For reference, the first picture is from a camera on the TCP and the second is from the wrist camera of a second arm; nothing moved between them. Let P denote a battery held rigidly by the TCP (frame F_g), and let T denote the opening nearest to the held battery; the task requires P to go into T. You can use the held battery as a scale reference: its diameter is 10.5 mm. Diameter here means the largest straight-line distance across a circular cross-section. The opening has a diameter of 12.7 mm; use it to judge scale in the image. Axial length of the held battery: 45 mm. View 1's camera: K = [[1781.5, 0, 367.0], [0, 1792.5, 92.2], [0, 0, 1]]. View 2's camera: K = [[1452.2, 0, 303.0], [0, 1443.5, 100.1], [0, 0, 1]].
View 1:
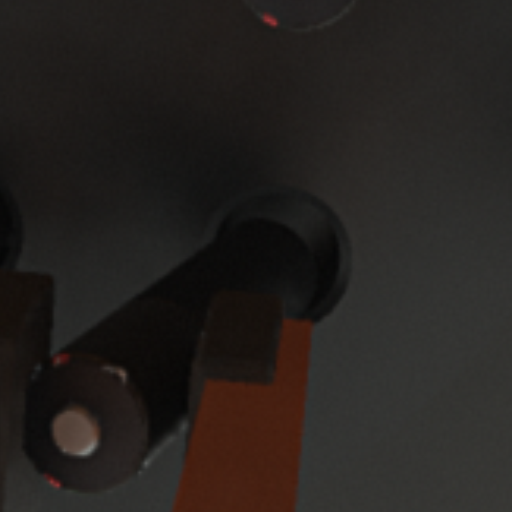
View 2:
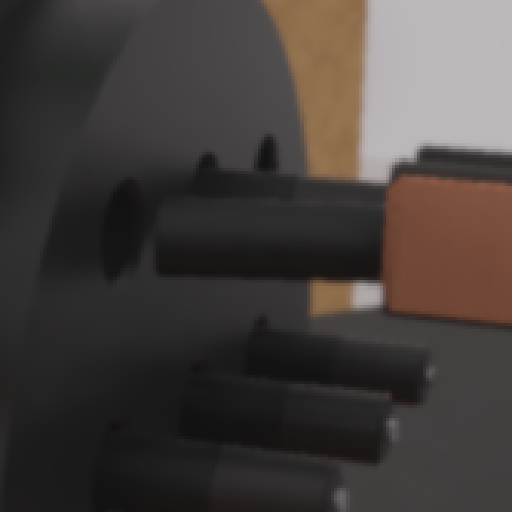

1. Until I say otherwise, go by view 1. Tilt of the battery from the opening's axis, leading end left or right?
right

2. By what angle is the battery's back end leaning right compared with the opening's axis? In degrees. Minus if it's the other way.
-15
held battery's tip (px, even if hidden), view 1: (264, 271)
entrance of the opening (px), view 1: (275, 260)
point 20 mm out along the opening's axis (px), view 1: (268, 322)
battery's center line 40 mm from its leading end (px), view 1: (102, 407)
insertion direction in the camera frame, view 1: [-0.02, -0.17, 0.98]
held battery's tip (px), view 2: (158, 236)
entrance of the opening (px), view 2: (124, 234)
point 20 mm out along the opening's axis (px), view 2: (271, 248)
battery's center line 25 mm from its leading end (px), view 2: (350, 243)
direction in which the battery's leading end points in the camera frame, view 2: [-1.00, -0.04, 0.00]
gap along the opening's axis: 4.4 mm
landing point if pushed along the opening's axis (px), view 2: (126, 233)
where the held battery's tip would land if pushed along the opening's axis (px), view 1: (266, 259)

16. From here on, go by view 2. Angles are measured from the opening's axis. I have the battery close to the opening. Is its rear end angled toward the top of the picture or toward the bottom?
Top

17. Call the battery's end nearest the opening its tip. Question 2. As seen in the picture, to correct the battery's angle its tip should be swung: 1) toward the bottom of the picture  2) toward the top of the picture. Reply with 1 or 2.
2
